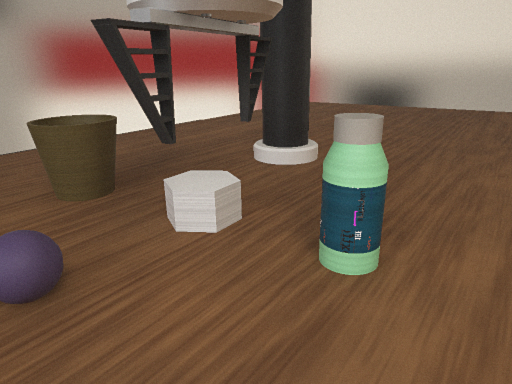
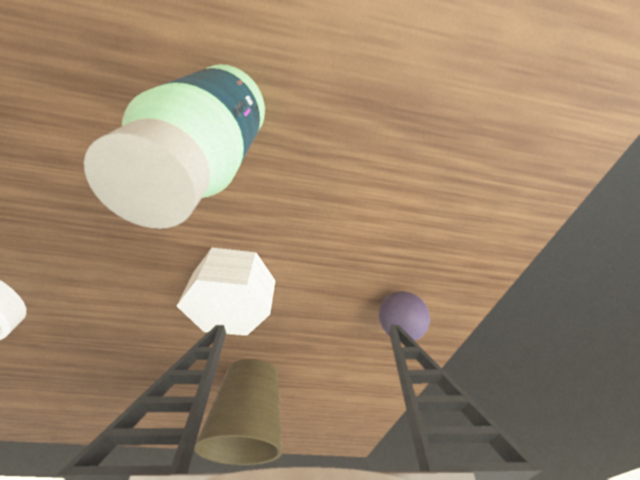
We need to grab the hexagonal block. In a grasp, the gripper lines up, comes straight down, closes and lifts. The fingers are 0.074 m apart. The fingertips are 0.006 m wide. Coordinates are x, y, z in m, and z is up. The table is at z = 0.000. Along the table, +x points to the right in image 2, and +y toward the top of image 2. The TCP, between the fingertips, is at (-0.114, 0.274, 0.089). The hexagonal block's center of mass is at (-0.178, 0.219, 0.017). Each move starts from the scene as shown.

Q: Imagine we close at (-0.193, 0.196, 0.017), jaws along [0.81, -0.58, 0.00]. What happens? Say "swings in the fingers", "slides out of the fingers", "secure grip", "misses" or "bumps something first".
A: slides out of the fingers

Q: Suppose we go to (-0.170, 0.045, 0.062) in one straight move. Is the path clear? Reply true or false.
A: false

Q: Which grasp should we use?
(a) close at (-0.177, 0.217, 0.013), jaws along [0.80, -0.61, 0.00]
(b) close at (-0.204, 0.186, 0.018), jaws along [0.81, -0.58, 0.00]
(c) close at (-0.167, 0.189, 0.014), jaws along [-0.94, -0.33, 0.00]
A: (a)

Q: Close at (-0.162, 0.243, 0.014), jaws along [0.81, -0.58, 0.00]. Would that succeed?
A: No

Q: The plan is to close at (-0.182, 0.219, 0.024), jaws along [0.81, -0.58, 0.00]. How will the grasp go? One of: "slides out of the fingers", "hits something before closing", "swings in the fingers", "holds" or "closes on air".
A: holds

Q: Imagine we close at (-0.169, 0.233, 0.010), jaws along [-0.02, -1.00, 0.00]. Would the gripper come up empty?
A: Yes
